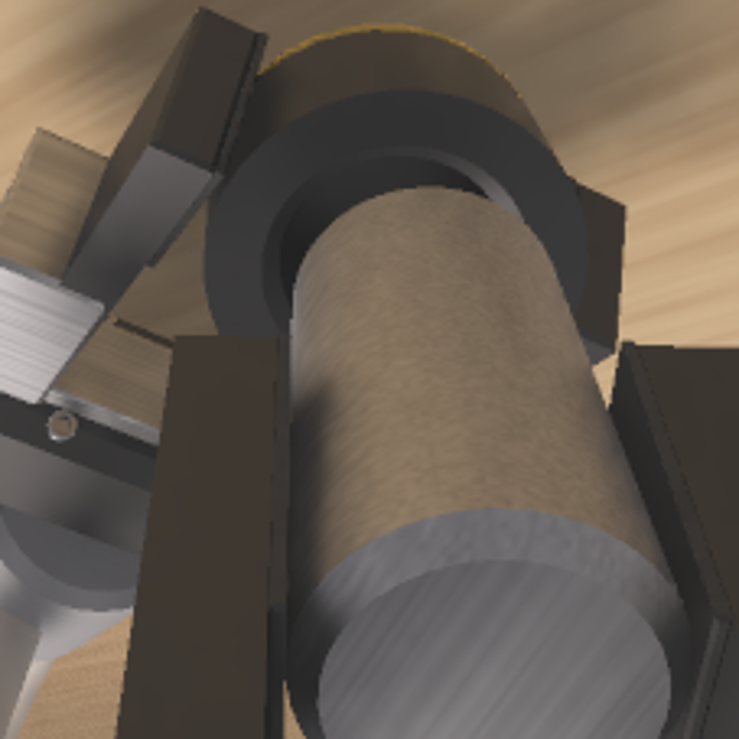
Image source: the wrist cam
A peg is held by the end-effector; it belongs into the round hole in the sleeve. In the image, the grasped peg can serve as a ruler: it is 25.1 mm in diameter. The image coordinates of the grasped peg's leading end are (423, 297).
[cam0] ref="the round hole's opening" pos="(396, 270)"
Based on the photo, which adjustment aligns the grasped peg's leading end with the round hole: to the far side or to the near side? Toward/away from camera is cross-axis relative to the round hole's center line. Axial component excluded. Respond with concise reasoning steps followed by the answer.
Tip at (423, 297), round hole at (396, 270)
Gap along the axis ≈ 15.3 mm
Pushed straight in, it lands at (404, 225)
Its miss has a component of 41.6 px to the near side
Scale that way ≈ 8.2 px/mm
Offset = 41.6 / 8.2 = 5.1 mm
Answer: Far side
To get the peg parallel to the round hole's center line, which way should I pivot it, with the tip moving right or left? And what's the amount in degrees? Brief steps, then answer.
Tip at (423, 297)
30 mm back along its center line: (458, 503)
If it were straight, that would be at (476, 502)
The difference has a component of 17.5 px left
At about 13.63 px/mm, that's 17.5 / 13.63 = 1.3 mm
Its back end leans asin(1.3 / 30) = 2° that way, so its tip points right
Answer: 2° left
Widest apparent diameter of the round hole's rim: 234 px
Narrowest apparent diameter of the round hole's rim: 205 px
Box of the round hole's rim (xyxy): [280, 163, 511, 369]
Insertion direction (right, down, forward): [-0.02, -0.36, 0.93]
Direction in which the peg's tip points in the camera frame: [0.02, -0.36, 0.93]
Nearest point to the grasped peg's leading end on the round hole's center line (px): (413, 345)
